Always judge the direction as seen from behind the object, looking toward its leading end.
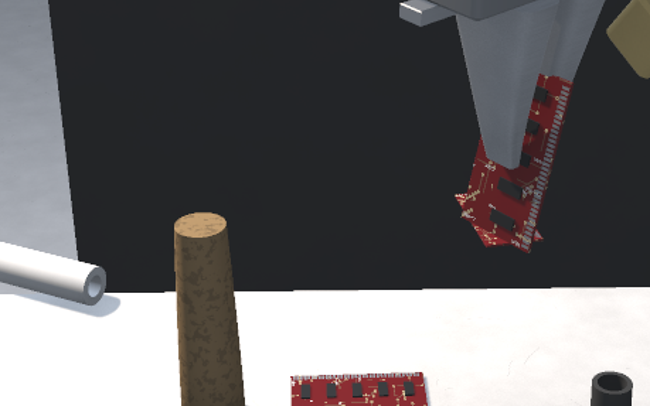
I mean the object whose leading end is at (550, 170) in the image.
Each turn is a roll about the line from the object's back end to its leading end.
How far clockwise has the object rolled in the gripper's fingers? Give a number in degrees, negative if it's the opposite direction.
-14

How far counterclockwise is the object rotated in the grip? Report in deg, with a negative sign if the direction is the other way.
+14
